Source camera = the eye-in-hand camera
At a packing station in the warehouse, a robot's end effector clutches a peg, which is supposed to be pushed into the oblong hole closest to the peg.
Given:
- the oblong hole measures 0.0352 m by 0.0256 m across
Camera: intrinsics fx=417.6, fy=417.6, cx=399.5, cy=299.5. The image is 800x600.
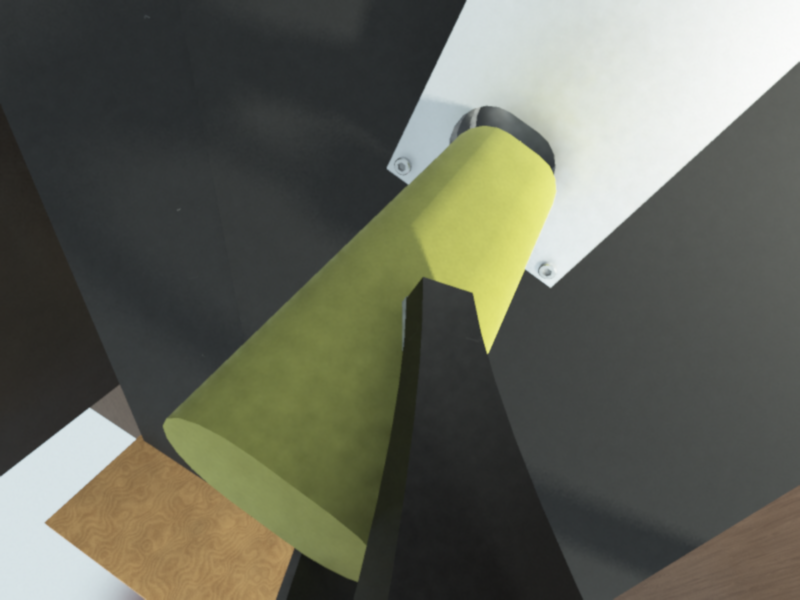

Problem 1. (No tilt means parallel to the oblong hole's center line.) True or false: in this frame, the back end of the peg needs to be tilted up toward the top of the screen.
True

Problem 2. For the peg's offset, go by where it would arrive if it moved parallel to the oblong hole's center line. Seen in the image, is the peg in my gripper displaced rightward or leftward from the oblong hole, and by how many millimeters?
Rightward, 3 mm

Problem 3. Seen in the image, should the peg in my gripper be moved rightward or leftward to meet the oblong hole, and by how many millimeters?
Leftward, 3 mm

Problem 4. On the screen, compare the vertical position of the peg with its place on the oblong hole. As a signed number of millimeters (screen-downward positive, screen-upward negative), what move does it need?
-2 mm

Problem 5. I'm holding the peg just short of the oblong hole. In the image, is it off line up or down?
down
